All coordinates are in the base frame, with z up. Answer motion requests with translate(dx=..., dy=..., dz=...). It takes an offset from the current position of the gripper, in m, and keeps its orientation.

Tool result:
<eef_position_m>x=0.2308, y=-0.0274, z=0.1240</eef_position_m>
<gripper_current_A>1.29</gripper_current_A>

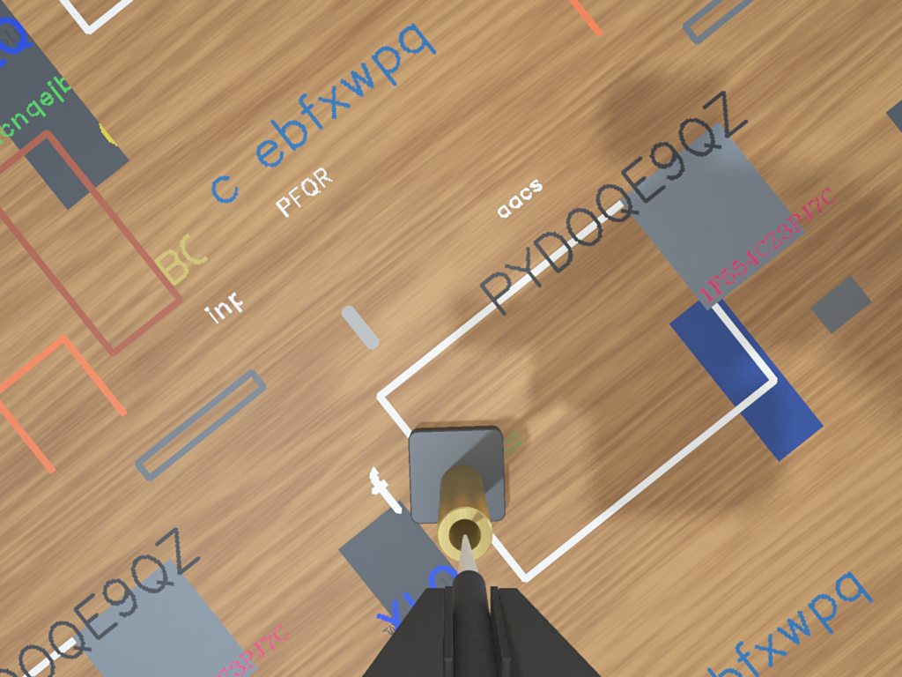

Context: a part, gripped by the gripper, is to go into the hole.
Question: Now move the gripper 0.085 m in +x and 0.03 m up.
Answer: translate(dx=0.0850, dy=0.0000, dz=0.0300)
